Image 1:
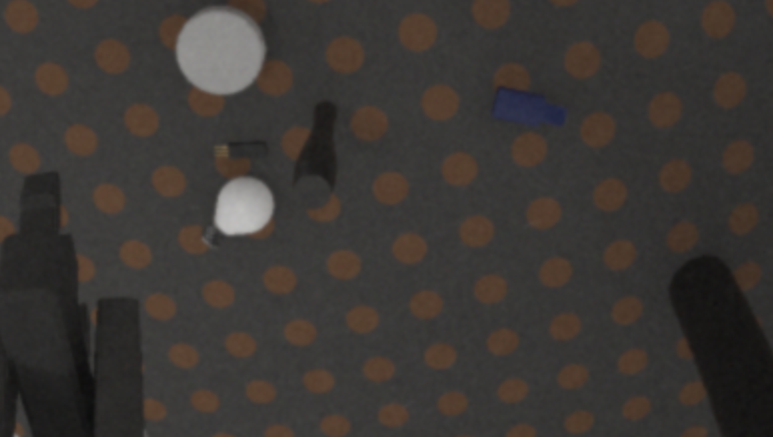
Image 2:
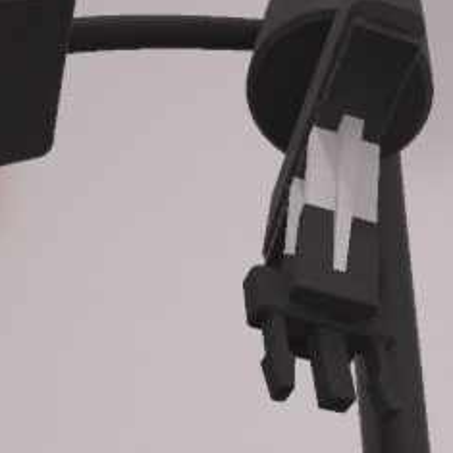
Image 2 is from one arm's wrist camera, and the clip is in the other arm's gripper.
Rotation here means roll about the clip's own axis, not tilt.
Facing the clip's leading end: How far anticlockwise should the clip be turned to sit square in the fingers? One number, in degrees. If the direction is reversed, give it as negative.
10.9
